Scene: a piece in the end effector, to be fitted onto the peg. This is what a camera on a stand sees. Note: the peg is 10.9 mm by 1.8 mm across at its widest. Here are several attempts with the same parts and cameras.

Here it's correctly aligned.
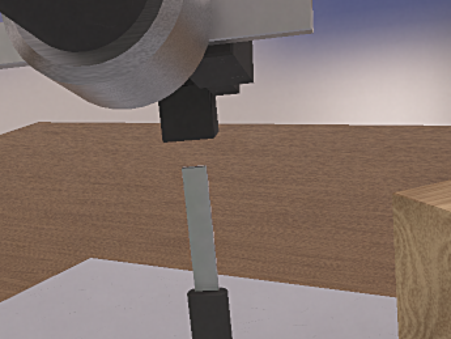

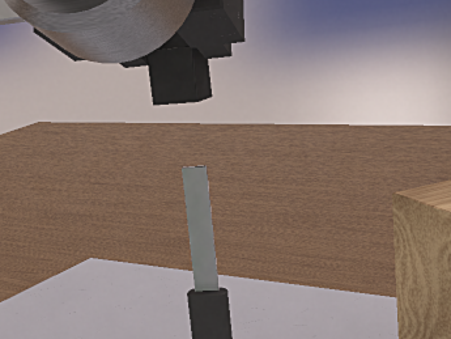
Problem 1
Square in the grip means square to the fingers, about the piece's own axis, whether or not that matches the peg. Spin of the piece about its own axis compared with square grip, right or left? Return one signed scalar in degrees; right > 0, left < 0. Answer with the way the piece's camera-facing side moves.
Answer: -18
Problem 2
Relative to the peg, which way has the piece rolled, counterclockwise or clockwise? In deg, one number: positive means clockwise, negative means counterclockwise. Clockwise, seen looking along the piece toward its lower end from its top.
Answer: 18
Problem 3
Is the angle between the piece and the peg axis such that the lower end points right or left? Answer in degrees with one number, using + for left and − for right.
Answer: -1
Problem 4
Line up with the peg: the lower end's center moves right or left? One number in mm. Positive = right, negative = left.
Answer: 2.0
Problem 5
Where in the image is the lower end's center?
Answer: (182, 101)

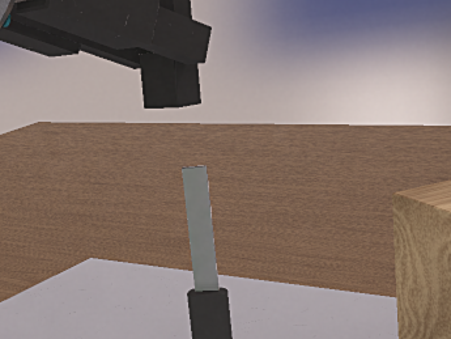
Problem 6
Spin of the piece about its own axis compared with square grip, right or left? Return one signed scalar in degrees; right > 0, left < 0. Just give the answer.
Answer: 0
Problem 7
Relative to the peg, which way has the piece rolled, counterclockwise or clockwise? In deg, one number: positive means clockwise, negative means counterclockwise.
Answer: 37
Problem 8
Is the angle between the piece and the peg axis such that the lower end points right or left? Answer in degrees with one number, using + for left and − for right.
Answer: 1
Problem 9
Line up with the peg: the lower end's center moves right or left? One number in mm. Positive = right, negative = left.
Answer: 6.4
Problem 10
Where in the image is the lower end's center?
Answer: (172, 106)

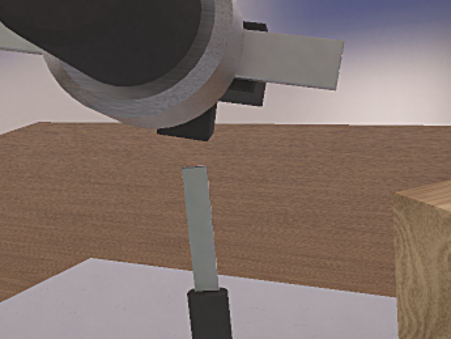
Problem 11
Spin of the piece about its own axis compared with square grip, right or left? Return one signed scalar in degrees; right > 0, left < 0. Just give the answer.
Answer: -3
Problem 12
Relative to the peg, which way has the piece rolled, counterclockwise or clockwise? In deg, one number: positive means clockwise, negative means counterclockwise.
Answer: 3
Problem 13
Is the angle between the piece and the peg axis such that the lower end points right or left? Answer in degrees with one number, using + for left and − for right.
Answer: 12
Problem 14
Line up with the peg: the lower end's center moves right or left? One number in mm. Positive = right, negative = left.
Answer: 2.3
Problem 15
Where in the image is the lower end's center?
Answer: (185, 133)

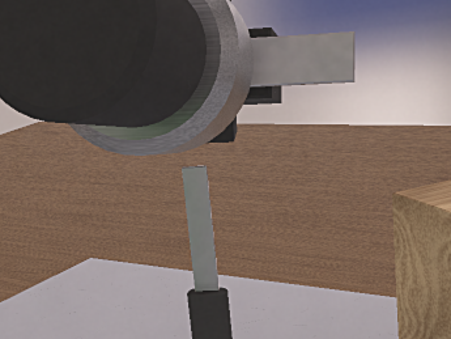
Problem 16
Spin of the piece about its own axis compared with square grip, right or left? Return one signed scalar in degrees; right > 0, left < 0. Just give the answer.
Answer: 0
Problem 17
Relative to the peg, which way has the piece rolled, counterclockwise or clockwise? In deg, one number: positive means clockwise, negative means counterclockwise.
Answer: -1
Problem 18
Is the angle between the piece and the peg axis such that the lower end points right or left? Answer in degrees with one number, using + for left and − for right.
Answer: 2
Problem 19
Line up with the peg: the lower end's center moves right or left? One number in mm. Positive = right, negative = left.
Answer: -7.8
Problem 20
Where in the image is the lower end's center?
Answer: (209, 137)

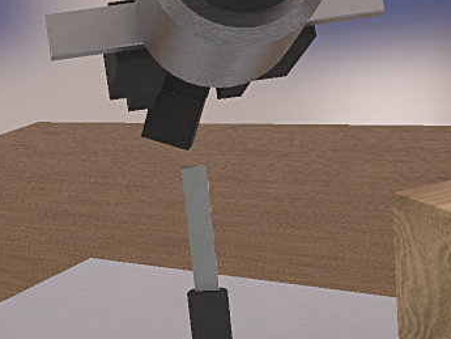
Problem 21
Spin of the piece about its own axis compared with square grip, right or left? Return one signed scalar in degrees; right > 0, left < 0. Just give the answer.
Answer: -21
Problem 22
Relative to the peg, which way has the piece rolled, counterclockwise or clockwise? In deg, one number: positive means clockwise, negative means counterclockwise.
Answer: -1
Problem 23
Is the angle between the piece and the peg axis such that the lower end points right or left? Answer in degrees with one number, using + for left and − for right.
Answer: 21
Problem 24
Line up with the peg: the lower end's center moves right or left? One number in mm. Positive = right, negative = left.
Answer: 10.6
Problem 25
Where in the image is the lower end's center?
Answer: (167, 140)

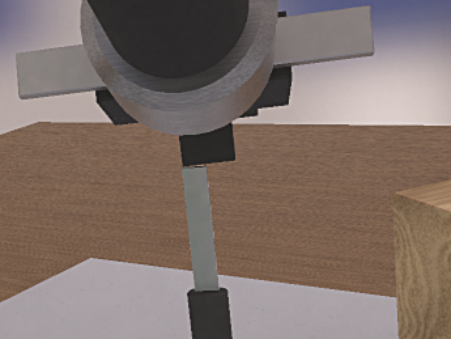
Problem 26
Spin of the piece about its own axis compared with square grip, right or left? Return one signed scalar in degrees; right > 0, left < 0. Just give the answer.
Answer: 0
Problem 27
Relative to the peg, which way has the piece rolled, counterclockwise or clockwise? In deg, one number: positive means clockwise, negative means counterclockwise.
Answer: -8
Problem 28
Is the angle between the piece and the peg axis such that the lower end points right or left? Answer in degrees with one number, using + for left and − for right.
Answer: -1
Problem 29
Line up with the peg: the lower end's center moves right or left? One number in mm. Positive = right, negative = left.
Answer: -6.7
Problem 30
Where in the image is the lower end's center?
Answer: (209, 160)

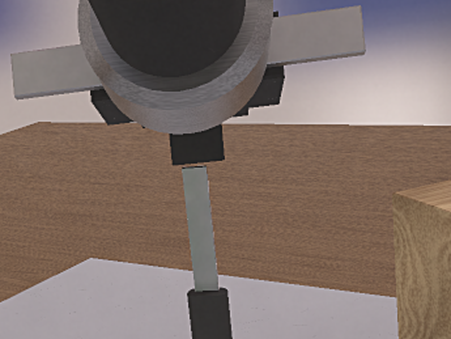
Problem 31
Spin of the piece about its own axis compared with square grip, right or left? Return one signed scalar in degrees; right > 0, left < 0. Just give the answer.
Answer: 0
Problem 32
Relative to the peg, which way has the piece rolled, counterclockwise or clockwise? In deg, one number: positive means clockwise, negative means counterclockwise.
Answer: -10
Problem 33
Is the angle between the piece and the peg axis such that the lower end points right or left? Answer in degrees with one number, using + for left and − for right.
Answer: 1
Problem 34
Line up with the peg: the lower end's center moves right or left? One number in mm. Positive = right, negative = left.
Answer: -2.2
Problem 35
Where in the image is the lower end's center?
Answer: (198, 159)
